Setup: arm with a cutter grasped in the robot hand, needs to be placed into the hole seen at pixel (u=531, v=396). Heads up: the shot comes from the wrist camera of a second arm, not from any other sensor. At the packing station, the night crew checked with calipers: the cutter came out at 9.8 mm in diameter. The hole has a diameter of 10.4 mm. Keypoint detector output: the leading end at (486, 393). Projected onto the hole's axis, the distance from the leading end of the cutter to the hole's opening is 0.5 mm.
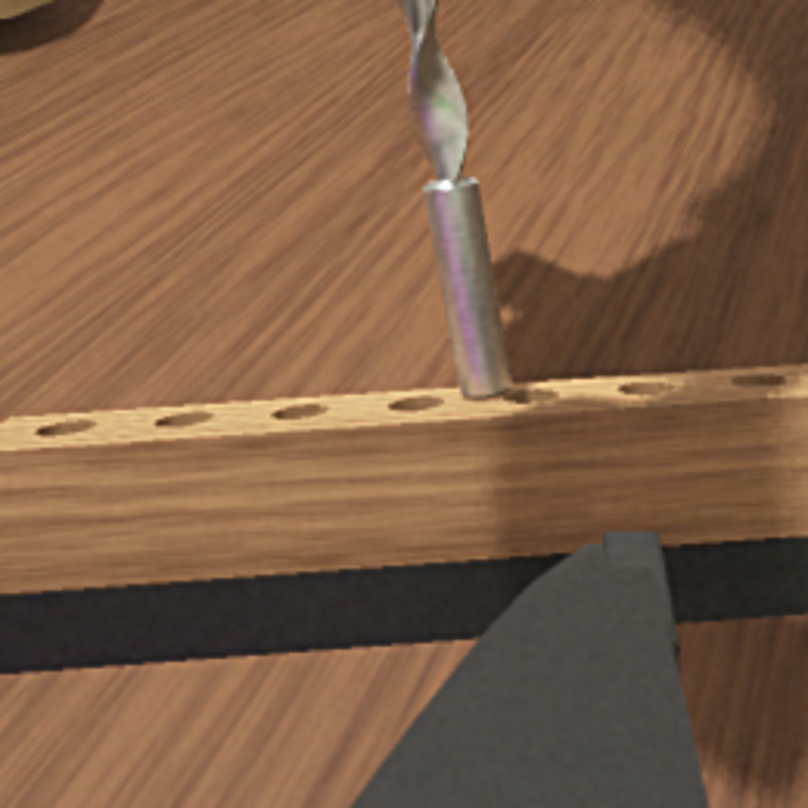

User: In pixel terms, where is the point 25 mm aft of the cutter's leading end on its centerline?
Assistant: (463, 258)
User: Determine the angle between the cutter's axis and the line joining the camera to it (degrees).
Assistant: 74°
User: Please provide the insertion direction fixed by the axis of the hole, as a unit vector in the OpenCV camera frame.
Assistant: [0.06, 0.96, 0.28]
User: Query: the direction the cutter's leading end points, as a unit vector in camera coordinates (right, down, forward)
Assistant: [0.14, 0.94, 0.32]
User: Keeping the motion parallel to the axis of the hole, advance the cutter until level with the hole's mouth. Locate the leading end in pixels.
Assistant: (487, 395)
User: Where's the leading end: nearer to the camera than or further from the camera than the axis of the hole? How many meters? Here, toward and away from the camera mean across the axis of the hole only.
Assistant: Unclear from this view: somewhere between 0.0030 m nearer and 0.0070 m further. I'd look again from closer, or from another side.
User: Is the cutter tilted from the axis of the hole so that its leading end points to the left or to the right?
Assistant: right
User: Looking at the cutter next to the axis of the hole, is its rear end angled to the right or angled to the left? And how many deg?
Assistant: left, 5°
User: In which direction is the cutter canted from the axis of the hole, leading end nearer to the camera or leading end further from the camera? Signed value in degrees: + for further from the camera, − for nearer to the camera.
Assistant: 3
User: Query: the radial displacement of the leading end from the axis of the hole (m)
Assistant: 0.0085 m
